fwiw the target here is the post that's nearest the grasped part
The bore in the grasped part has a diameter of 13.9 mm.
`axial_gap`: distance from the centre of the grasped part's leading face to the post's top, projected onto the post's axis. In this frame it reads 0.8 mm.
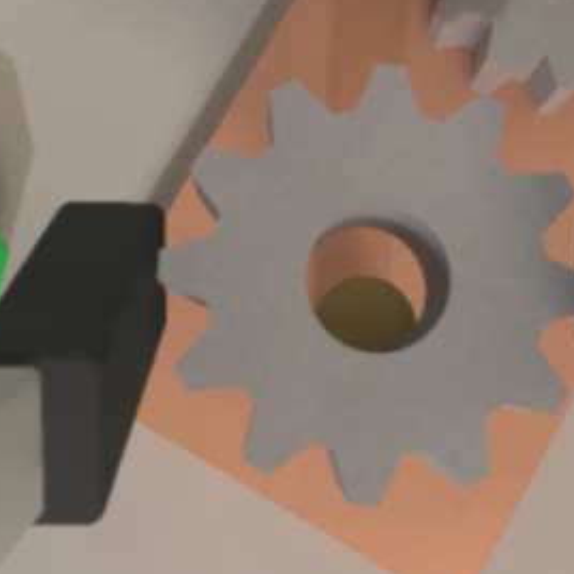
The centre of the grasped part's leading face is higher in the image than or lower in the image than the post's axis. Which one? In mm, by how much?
4.1 mm higher

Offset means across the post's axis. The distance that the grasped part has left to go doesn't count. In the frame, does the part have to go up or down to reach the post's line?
It has to go down in the frame.
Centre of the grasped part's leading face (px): (361, 290)
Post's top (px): (364, 328)
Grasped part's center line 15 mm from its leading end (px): (372, 283)
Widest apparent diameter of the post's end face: 107 px
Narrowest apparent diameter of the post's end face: 104 px
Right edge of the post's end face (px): (417, 328)
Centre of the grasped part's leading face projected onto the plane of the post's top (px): (361, 291)
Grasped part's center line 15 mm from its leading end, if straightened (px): (367, 283)
